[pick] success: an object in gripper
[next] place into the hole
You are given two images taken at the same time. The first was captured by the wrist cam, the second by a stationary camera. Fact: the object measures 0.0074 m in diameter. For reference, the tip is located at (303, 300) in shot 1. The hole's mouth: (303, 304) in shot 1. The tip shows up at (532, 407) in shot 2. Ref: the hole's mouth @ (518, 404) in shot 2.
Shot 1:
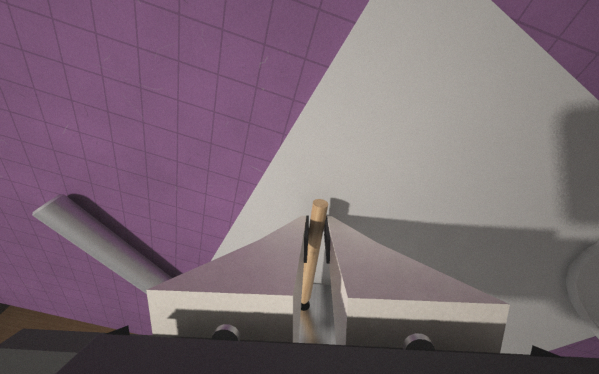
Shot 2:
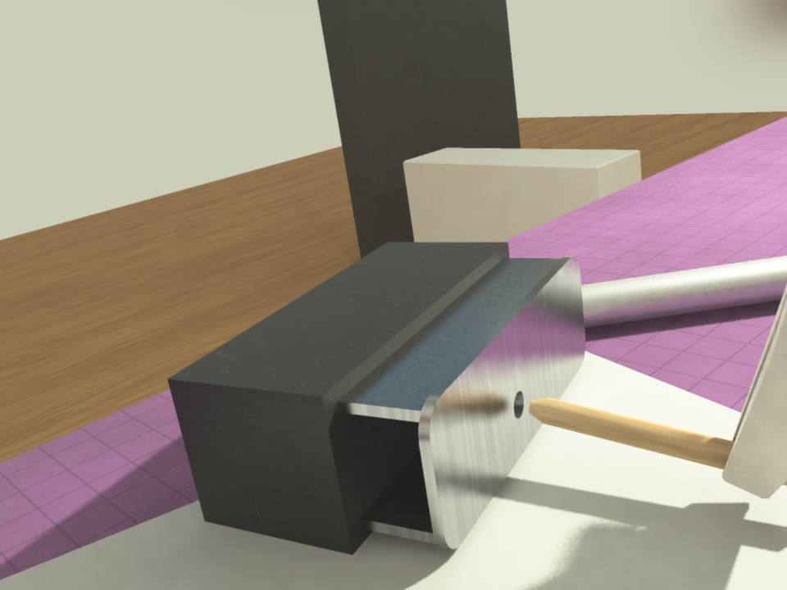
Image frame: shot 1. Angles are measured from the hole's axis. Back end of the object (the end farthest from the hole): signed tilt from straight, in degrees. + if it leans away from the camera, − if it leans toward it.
4°
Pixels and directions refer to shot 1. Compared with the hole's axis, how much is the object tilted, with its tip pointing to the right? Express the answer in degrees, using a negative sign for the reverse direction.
-7
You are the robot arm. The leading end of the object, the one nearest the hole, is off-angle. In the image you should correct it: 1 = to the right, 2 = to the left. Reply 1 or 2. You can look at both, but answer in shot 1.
1
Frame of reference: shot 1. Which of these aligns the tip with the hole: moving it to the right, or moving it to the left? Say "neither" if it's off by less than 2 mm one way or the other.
neither
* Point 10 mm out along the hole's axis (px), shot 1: (303, 295)
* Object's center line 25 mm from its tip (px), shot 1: (308, 273)
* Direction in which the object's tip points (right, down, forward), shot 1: [-0.10, 0.86, 0.50]
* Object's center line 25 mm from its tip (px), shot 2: (618, 428)
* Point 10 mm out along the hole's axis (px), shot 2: (552, 408)
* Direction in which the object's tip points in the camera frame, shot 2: [-0.82, -0.14, 0.56]
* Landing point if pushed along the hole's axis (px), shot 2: (518, 405)
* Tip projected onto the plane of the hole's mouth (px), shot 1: (303, 304)
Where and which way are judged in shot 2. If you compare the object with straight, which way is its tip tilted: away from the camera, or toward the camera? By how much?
Away from the camera, 3 degrees
